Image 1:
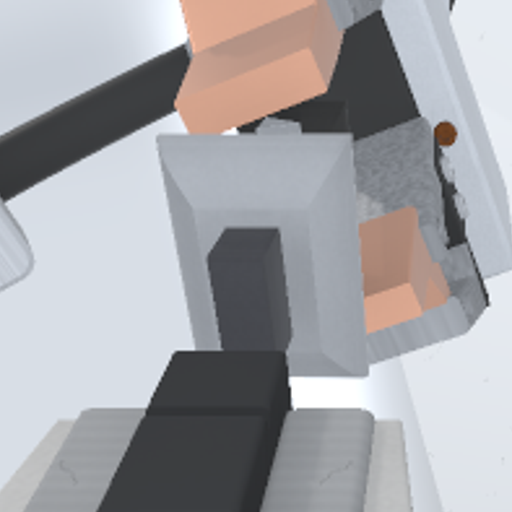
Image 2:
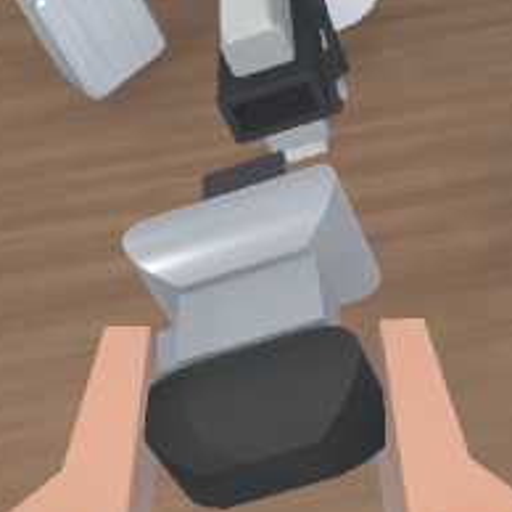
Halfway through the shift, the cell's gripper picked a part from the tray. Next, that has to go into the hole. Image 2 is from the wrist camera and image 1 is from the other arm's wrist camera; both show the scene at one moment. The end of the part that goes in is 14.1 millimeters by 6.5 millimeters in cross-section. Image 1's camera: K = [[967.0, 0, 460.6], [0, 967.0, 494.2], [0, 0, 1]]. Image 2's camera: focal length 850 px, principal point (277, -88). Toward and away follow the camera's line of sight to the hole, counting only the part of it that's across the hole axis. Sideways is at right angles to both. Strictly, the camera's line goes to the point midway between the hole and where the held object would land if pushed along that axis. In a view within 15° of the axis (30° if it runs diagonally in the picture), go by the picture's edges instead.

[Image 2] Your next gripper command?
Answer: Swing the part's rear end 2° left, pivoting on its tip. Shift the part 4.9 mm right and 0.8 mm away from the camera. Then guide it straight in.
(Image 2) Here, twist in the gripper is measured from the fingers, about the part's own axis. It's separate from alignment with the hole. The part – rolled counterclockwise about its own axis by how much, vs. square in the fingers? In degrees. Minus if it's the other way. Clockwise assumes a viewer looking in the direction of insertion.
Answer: +19
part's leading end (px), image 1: (242, 317)
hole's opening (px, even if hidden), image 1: (242, 428)
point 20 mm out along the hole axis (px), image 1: (272, 337)
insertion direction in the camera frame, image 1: [0.00, 0.61, -0.80]
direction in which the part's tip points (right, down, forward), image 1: [-0.03, 0.58, -0.82]
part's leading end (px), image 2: (249, 175)
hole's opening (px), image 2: (275, 110)
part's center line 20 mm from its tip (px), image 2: (257, 279)
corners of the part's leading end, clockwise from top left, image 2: (204, 174), (281, 149), (293, 175), (218, 199)
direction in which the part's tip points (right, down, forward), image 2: [-0.08, -0.48, 0.87]
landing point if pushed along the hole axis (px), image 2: (248, 107)
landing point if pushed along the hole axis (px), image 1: (213, 393)
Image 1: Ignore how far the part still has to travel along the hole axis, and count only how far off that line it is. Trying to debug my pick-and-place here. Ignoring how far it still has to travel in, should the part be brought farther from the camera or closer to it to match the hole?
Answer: Farther
